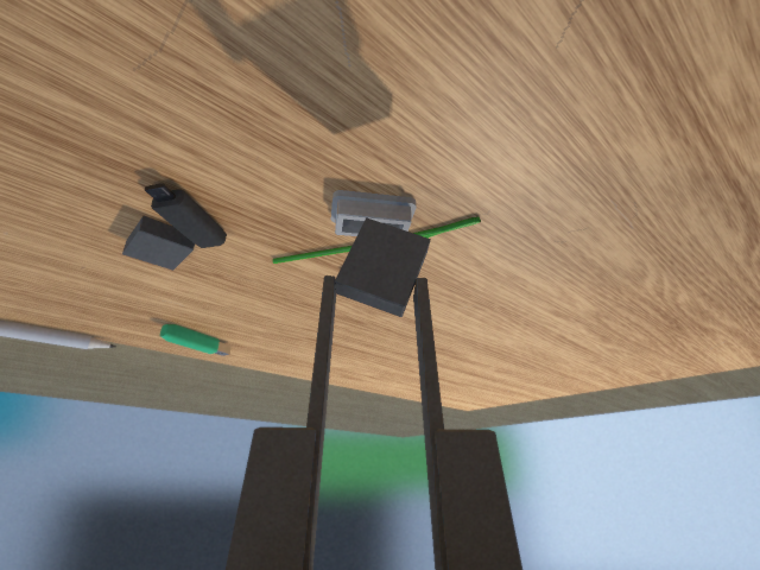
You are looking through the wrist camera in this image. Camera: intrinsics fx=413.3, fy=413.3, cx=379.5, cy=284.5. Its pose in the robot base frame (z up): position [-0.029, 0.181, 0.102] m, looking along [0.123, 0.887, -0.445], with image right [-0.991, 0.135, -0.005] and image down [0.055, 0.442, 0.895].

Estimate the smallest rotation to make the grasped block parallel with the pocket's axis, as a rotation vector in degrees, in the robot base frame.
[-6, -20, 0]

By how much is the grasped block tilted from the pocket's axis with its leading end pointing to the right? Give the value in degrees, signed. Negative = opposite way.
20.3

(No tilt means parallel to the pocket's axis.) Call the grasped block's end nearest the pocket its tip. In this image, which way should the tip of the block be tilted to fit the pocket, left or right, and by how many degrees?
Left, 20.3 degrees

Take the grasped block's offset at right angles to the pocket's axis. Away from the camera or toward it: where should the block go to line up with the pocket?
Away from it

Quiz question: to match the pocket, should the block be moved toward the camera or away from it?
Away from it

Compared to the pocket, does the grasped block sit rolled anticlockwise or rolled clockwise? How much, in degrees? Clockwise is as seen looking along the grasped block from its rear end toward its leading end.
6.5° anticlockwise

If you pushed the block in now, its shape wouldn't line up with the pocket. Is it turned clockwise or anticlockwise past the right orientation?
It's turned anticlockwise past it.

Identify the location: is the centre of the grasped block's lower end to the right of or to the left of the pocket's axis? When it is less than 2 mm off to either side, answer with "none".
right

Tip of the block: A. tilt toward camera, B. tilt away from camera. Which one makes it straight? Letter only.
A

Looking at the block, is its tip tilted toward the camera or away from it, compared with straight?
away

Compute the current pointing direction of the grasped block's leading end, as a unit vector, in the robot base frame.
[-0.34, 0.11, -0.94]

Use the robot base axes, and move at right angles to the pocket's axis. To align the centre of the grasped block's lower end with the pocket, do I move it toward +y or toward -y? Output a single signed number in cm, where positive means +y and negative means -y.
1.9

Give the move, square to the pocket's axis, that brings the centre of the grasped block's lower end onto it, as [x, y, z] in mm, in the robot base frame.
[11.5, 18.5, 0.0]

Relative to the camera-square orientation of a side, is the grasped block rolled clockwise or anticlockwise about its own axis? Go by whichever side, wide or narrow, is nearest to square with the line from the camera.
anticlockwise
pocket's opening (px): (372, 228)
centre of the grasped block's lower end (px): (397, 234)
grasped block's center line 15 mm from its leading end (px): (381, 270)
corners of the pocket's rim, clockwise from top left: (343, 218), (404, 224), (399, 237), (341, 232)
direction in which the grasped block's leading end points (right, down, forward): [0.35, -0.81, 0.47]
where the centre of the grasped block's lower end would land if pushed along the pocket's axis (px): (396, 196)
